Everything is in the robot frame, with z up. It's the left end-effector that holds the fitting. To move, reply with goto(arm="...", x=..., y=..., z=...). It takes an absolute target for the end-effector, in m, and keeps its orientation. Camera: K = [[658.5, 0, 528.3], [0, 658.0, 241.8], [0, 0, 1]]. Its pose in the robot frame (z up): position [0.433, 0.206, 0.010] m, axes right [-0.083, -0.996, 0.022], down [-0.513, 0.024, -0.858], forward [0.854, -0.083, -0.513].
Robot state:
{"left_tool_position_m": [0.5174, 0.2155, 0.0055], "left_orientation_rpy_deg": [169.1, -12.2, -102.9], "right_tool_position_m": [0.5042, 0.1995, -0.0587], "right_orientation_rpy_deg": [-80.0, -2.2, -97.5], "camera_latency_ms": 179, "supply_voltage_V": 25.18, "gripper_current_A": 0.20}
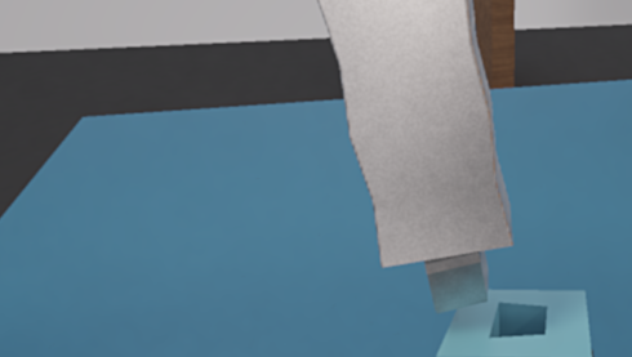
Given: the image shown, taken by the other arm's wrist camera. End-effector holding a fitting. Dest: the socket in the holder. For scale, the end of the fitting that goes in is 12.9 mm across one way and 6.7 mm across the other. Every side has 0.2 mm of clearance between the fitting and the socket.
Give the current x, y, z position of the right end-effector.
[0.5042, 0.1995, -0.0587]
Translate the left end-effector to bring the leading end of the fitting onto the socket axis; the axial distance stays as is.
goto(arm="left", x=0.5159, y=0.2080, z=0.0059)
